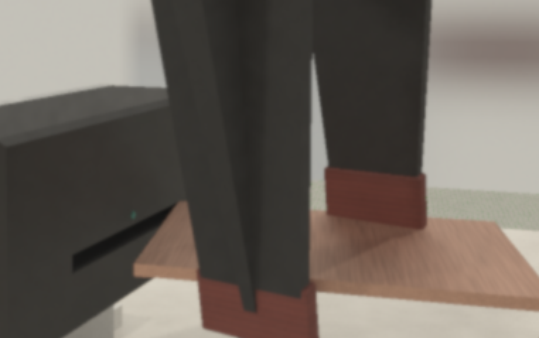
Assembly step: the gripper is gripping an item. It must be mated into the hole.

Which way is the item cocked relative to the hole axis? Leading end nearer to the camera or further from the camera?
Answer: Nearer
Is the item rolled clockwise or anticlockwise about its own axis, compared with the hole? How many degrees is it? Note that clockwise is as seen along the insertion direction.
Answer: 0 deg
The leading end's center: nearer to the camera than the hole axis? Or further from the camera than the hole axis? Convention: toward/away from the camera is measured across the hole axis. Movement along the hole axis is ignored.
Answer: Nearer
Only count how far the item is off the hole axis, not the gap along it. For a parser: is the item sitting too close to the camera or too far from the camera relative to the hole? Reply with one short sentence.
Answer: It is too close to the camera.
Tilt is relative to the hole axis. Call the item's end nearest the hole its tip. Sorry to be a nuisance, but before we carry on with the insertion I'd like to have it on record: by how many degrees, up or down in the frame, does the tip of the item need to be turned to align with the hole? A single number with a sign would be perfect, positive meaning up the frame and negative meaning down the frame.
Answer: +3°
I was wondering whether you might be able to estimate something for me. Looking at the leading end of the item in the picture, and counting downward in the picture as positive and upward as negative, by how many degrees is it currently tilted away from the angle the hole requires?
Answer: +3°
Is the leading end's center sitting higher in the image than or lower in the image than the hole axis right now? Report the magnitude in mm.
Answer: Higher, 0.8 mm
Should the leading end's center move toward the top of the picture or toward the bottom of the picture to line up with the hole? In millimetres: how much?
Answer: Down, 0.8 mm
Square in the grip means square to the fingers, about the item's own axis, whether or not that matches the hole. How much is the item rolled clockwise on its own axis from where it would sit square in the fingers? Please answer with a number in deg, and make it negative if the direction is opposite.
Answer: 13
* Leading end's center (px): (159, 233)
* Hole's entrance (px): (132, 233)
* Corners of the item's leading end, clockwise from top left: (178, 201), (178, 210), (133, 275), (133, 263)
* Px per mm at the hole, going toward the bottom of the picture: 3.5
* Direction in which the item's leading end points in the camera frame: [-0.96, -0.04, 0.28]
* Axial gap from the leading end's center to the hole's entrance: 12.0 mm
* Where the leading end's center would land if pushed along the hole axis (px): (119, 228)
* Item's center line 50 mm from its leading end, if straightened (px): (350, 258)
